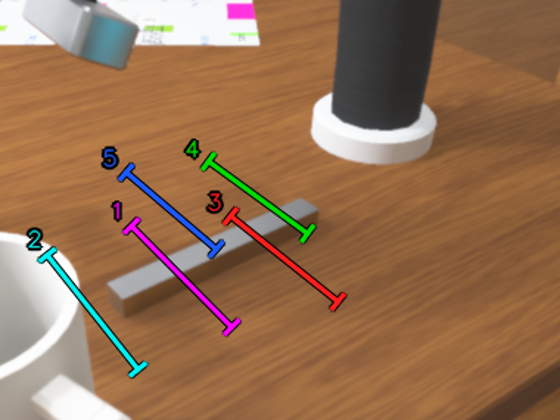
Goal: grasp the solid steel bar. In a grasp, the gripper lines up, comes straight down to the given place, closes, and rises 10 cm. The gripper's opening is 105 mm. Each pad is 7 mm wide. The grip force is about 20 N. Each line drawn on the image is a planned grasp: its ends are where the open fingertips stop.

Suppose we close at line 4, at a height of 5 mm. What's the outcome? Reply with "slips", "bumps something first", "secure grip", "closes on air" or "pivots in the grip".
pivots in the grip
